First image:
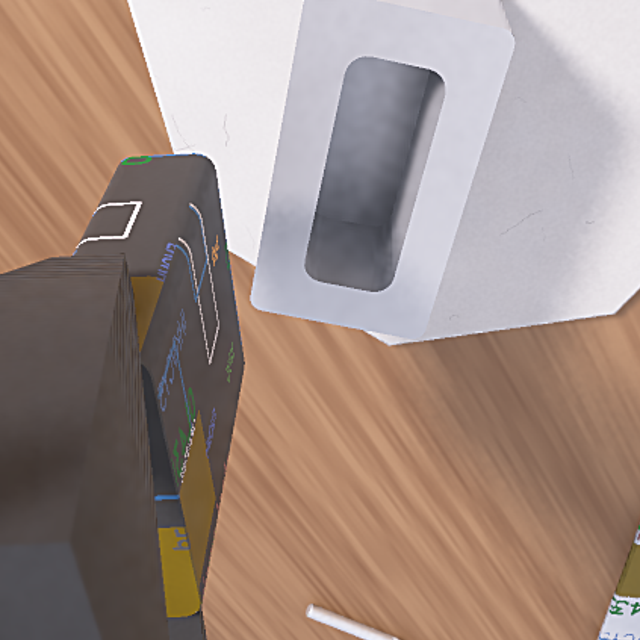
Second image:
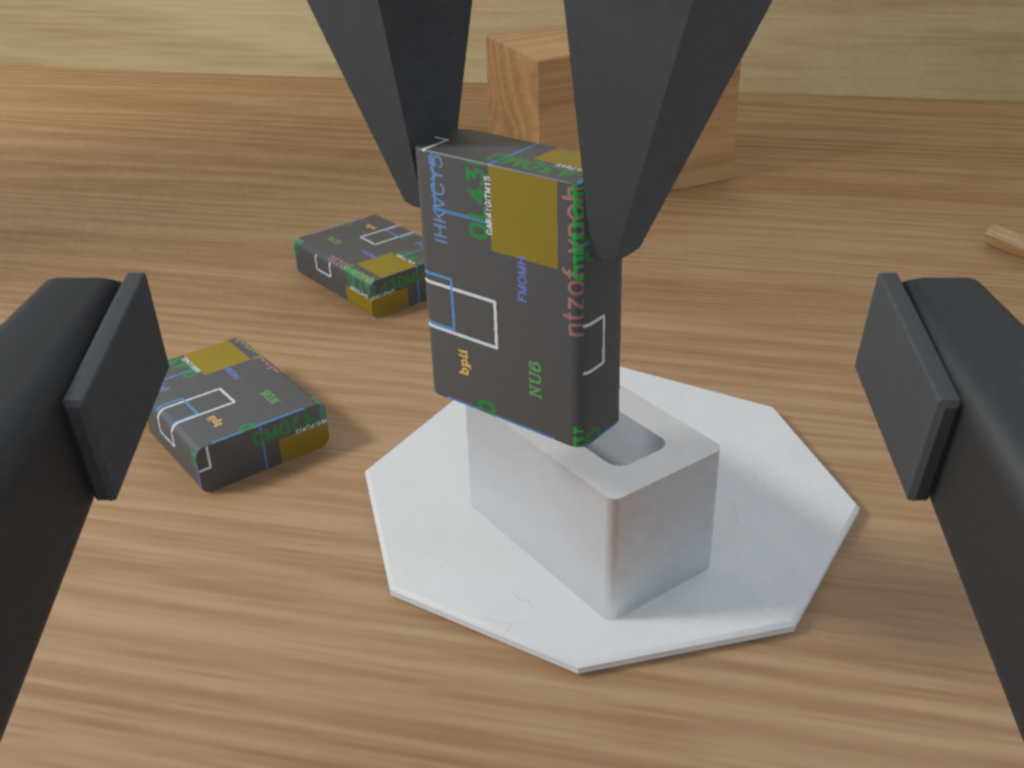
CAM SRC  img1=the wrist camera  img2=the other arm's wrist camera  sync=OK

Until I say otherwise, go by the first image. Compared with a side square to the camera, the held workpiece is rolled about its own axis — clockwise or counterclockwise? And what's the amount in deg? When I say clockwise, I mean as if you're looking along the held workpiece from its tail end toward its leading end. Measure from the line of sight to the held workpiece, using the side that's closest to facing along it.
Counterclockwise, 24 degrees

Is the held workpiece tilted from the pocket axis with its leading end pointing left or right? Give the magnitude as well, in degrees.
0 degrees

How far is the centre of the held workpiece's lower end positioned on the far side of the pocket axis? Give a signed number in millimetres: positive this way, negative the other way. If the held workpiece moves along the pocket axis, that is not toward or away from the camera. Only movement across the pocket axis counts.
9.7

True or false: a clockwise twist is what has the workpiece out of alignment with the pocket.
False
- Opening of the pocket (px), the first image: (370, 183)
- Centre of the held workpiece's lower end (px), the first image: (184, 274)
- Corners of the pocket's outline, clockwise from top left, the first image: (349, 51), (451, 73), (389, 295), (300, 278)
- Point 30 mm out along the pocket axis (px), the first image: (369, 293)
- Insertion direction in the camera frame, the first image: [0.04, -0.61, 0.79]
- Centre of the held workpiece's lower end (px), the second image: (523, 404)
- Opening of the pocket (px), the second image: (586, 418)
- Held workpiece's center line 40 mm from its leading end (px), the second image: (517, 180)
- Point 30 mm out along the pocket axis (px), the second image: (588, 279)
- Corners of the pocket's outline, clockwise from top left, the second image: (507, 393), (559, 373), (672, 444), (617, 469)
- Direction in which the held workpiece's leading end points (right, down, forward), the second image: [0.03, 0.87, 0.49]
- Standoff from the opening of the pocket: 16.6 mm
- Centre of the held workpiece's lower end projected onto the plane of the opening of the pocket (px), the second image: (525, 483)
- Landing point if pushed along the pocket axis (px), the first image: (202, 216)
